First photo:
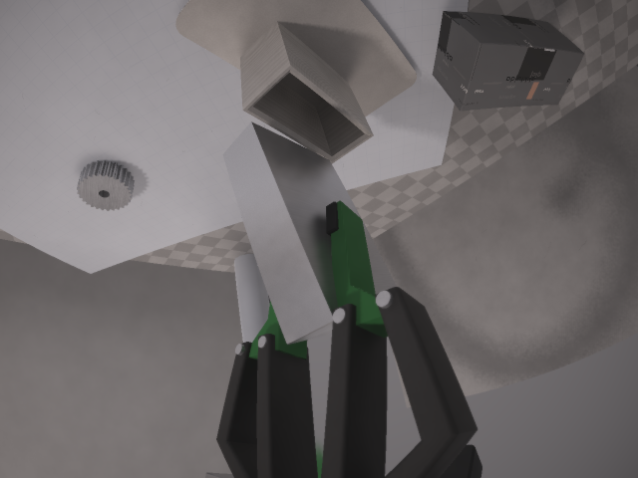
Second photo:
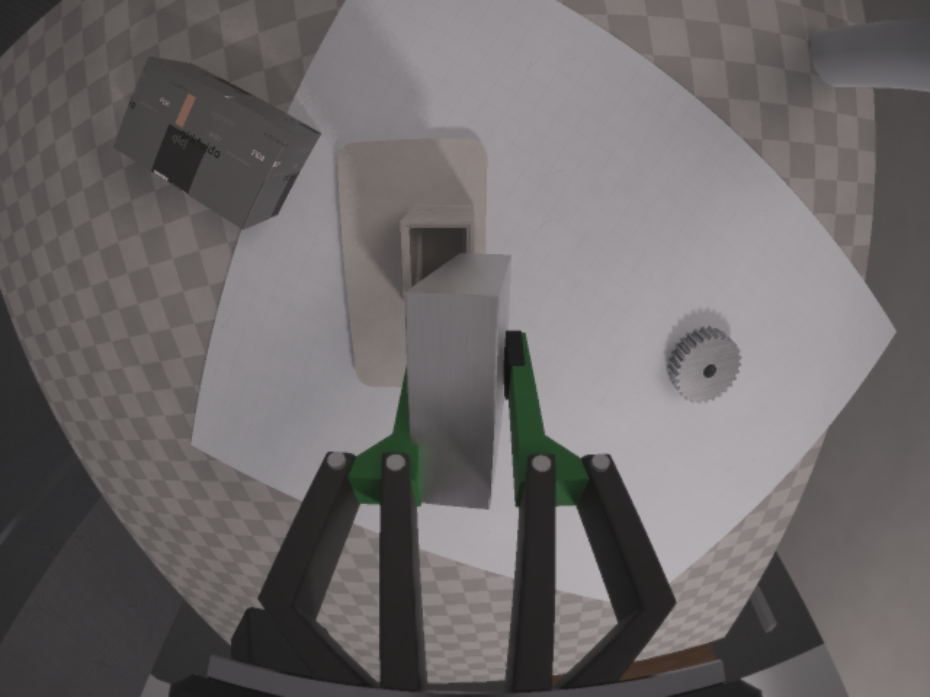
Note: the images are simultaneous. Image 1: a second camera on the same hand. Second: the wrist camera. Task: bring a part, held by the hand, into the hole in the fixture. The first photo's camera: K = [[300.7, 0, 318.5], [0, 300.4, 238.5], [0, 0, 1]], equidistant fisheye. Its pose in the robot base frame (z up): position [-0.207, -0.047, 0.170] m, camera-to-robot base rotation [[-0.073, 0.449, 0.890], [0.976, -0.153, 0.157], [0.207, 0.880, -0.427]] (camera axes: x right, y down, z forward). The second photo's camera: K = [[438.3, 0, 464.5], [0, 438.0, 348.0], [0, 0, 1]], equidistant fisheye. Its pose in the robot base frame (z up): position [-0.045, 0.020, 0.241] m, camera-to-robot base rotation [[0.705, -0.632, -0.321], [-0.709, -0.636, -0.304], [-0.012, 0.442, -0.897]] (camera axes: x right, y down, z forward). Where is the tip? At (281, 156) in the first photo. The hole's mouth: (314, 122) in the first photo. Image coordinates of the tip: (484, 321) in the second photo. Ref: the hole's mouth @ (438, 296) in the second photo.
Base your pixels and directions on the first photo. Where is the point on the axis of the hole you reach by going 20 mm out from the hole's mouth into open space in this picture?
(323, 149)
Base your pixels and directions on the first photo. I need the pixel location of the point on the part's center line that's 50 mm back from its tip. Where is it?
(318, 239)
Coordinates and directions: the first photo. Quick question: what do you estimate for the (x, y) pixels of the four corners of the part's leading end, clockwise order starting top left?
(251, 121), (329, 159), (303, 182), (222, 154)
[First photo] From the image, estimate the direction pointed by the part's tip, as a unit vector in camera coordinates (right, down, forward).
[-0.38, -0.84, 0.38]
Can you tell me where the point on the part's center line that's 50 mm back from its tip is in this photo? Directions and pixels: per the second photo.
(470, 360)
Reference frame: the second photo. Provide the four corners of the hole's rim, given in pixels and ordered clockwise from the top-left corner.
(408, 229), (466, 228), (465, 357), (414, 357)
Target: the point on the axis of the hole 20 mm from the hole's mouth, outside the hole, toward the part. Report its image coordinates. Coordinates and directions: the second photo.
(435, 312)
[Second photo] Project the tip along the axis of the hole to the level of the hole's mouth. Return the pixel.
(483, 310)
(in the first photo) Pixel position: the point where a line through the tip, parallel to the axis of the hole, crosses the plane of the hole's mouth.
(278, 139)
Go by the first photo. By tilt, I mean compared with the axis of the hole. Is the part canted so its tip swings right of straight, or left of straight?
Left
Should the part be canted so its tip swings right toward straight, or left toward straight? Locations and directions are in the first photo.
Right
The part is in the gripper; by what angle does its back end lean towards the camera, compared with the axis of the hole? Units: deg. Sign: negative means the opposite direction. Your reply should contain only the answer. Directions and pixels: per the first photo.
-3
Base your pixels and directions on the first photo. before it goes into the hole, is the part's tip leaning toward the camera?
yes
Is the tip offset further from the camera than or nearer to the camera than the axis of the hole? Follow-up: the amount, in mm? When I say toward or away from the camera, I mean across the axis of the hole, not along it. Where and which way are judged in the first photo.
Further, 6 mm
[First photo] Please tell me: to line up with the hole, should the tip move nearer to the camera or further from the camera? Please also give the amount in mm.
Nearer, 6 mm
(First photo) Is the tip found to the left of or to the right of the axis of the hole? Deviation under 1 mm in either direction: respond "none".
Left
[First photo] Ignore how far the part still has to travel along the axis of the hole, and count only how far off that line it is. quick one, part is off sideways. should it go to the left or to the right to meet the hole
to the right
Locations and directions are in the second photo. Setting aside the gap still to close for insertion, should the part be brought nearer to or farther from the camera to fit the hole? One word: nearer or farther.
nearer
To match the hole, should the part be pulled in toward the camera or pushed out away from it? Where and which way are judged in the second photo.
Pulled in
